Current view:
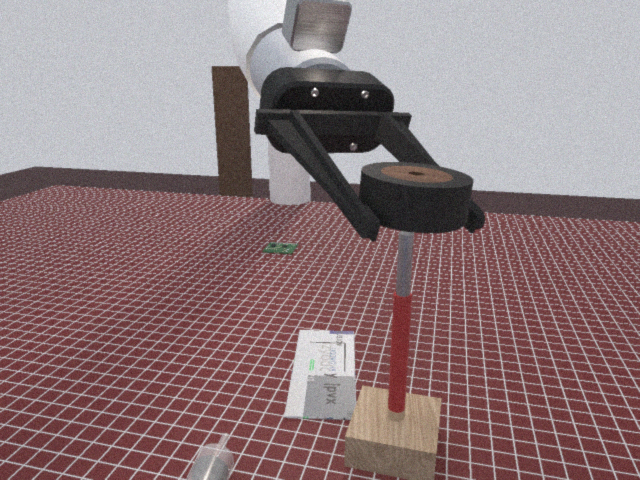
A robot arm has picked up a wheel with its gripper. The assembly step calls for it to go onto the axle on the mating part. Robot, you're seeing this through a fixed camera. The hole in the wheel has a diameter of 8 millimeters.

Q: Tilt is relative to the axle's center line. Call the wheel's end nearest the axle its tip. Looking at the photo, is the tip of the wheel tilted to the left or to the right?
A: To the left.
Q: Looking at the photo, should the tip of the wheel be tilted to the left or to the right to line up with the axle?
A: To the right.
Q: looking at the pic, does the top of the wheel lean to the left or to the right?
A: right
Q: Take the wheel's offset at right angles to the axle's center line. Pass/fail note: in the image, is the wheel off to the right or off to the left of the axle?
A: Off to the right
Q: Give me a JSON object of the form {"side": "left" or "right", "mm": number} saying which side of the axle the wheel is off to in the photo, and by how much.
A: {"side": "right", "mm": 2}
